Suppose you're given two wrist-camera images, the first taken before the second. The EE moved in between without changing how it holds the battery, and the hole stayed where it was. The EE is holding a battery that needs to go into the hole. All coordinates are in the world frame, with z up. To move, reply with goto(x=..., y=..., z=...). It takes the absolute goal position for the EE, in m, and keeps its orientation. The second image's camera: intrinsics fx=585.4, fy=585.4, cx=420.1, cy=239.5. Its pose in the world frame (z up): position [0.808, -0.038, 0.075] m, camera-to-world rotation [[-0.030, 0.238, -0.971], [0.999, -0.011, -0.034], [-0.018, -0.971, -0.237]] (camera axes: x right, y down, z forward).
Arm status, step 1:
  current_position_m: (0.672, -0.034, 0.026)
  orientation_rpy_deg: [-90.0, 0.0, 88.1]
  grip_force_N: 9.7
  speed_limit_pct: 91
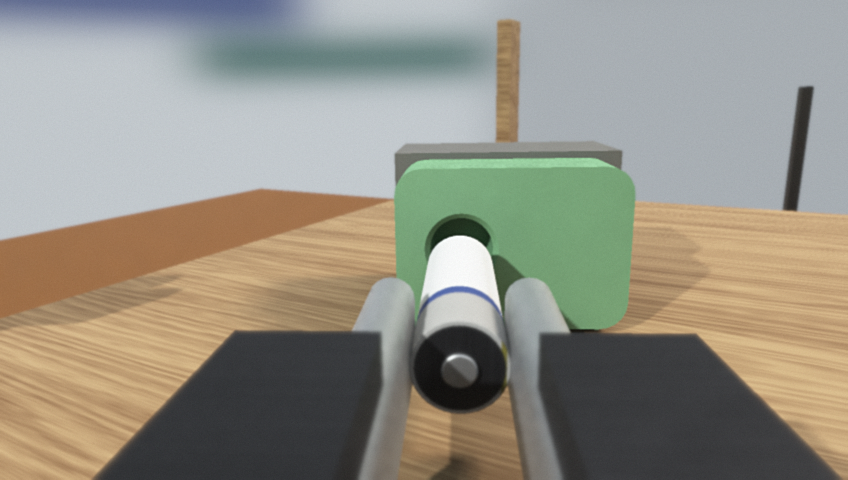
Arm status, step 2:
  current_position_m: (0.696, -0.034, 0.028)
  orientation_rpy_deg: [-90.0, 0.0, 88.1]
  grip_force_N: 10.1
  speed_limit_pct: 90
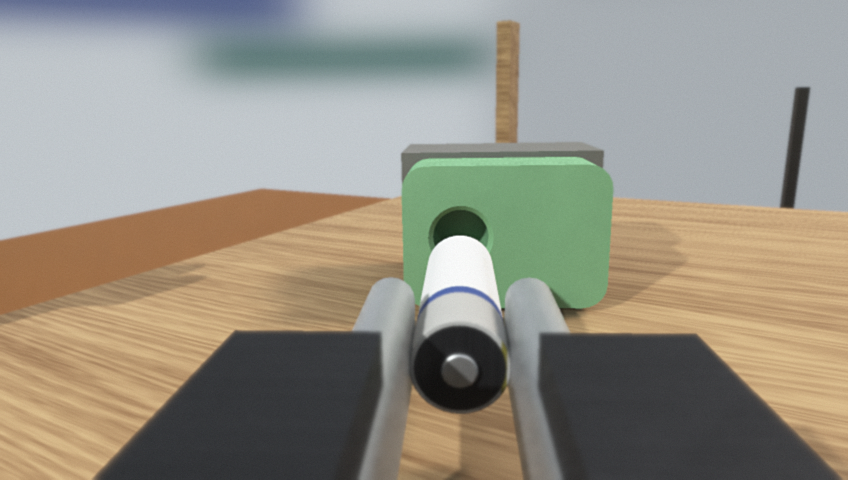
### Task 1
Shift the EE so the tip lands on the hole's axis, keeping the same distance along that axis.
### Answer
goto(x=0.696, y=-0.034, z=0.028)
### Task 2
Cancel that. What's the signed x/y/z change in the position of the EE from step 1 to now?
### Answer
(0.024, 0.000, 0.002)
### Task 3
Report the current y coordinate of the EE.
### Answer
-0.034
